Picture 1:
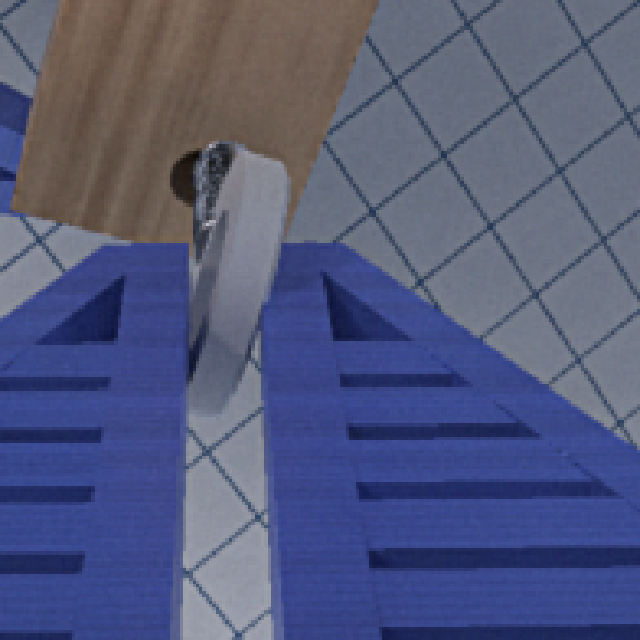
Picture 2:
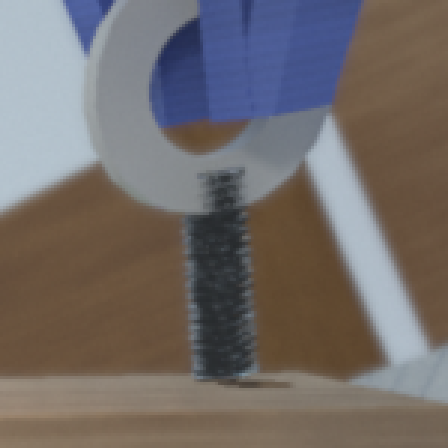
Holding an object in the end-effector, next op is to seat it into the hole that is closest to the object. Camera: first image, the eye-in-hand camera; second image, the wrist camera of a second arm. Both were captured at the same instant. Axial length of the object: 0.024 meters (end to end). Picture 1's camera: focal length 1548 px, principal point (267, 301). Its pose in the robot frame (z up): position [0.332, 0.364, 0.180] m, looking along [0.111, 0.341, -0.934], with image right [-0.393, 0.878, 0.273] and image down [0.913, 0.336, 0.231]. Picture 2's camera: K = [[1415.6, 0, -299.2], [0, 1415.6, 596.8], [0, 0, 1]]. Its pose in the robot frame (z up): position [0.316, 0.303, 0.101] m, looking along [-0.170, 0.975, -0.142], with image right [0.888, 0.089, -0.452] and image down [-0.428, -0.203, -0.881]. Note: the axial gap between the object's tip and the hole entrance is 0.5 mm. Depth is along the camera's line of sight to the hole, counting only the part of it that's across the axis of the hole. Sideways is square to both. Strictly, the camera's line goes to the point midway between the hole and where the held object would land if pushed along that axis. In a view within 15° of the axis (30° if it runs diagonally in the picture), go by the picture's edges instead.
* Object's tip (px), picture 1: (226, 169)
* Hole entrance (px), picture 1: (204, 179)
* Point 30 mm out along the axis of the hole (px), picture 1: (196, 515)
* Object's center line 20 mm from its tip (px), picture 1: (228, 312)
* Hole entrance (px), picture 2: (255, 384)
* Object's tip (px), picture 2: (225, 375)
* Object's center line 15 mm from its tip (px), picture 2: (209, 120)
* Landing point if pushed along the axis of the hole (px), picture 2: (224, 383)
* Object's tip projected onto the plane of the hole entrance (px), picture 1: (226, 165)
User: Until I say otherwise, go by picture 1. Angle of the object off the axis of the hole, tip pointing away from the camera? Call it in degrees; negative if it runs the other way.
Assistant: 10
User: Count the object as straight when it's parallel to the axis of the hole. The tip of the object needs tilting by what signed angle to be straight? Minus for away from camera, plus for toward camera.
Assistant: +10°
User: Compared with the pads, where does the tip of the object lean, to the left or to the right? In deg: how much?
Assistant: 0°
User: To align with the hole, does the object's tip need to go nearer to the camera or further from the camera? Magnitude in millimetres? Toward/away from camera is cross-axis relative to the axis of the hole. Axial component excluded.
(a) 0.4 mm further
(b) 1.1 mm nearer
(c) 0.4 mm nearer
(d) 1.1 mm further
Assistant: d
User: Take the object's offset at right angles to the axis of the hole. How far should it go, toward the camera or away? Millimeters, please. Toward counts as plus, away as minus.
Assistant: -1.1 mm
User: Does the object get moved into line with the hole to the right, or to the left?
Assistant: left
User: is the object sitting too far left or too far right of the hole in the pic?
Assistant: too far right
